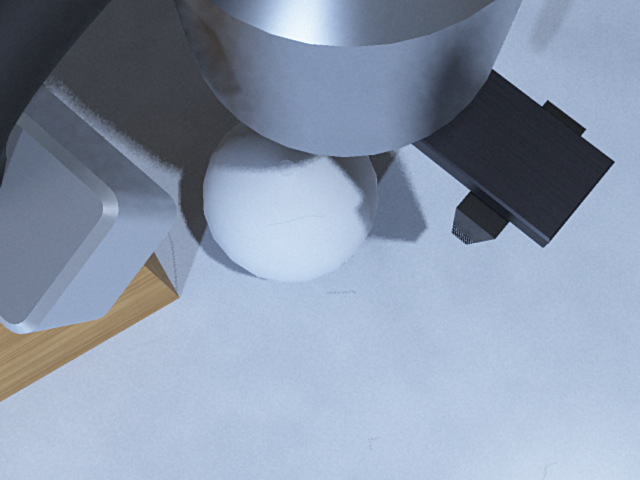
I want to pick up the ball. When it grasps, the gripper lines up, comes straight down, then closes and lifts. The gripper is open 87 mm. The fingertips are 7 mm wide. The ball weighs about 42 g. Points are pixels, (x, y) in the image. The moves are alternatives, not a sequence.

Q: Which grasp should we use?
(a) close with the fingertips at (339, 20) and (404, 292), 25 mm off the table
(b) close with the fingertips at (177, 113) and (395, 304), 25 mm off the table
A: (b)
